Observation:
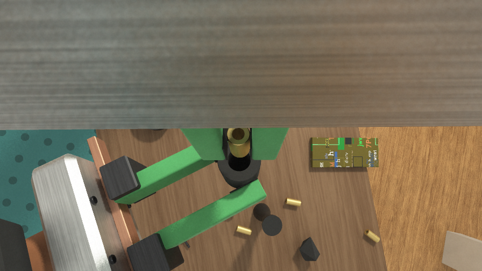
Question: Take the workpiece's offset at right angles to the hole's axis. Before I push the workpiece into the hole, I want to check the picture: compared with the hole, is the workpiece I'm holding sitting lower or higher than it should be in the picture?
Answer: higher
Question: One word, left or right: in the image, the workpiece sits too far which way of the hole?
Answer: right
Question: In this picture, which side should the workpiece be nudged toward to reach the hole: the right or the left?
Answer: It should be nudged toward the left.
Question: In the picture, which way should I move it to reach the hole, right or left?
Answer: left
